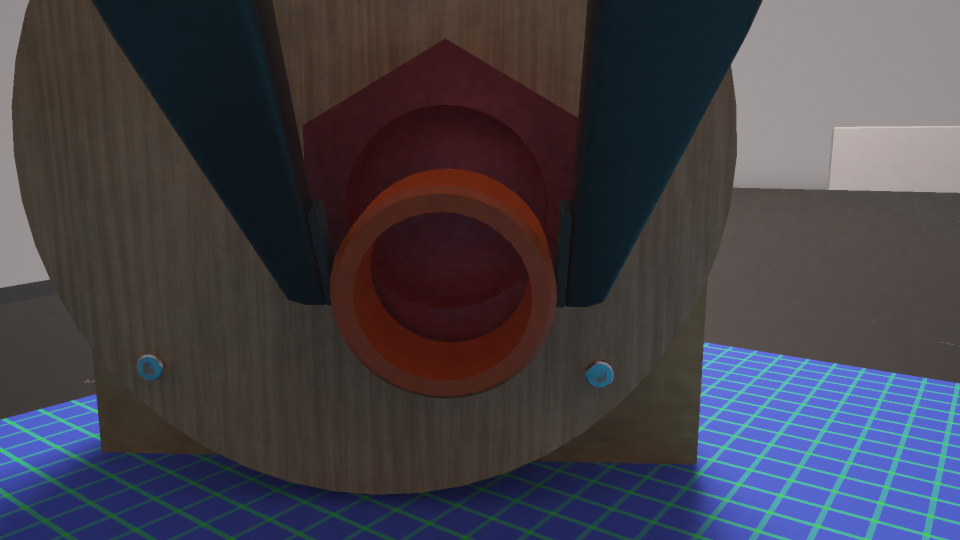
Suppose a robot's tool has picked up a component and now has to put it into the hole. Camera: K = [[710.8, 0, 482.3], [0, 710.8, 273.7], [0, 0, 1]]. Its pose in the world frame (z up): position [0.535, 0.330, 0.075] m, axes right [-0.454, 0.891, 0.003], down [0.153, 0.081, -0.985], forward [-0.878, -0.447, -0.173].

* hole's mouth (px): (446, 209)
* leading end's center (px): (449, 269)
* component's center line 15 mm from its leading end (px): (442, 298)
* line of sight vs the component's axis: 18°
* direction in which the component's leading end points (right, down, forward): [0.03, -0.31, 0.95]
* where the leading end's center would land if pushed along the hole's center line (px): (450, 266)
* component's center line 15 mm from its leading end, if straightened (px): (441, 285)
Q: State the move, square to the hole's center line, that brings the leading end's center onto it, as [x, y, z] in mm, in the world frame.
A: [0.3, -0.7, 10.7]
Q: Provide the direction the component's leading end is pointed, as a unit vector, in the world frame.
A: [-0.89, -0.43, 0.15]
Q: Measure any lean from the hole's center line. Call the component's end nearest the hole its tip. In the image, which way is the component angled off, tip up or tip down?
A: Tip up
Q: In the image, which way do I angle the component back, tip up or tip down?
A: Tip down
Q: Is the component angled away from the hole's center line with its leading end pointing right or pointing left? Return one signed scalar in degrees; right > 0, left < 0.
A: -1
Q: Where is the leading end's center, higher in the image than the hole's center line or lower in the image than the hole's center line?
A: lower
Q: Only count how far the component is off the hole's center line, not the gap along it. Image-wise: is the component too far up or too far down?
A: Too far down
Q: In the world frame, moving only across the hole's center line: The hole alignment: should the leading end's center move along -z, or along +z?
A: +z
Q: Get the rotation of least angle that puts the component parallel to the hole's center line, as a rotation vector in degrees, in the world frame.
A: [3, -8, -1]
